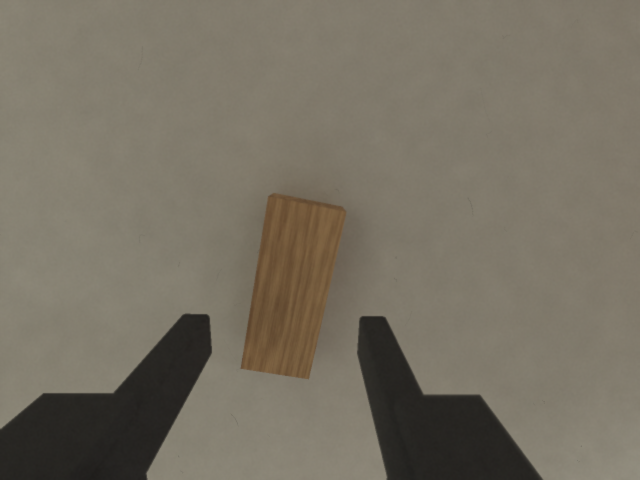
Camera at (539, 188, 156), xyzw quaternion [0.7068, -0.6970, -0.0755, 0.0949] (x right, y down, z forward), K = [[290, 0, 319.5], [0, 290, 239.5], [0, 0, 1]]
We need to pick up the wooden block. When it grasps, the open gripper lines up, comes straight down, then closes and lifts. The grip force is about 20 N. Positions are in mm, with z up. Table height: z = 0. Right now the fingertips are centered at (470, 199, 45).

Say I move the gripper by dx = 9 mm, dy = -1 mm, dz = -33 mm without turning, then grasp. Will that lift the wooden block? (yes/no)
yes

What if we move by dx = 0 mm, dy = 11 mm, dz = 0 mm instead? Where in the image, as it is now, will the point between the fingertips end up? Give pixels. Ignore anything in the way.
(259, 334)
